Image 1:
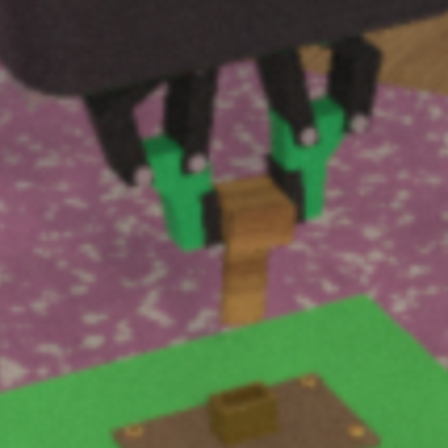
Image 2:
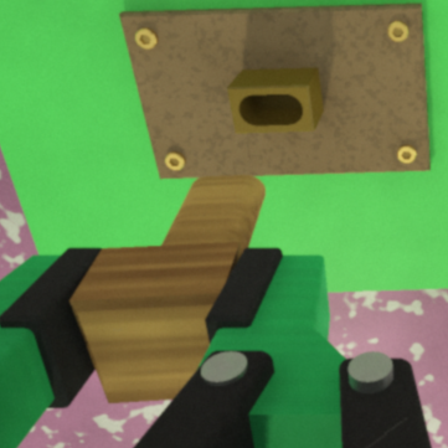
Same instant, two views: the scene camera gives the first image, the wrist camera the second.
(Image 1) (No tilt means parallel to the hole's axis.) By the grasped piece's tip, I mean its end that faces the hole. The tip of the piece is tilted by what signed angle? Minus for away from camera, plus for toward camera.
-2°
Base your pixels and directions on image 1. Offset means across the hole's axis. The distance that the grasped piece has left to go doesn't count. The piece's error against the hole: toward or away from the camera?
Toward
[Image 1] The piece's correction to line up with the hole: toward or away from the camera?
Away
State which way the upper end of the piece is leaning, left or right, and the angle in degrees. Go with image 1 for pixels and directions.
Right, 5 degrees
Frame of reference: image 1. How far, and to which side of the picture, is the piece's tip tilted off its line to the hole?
5° to the left
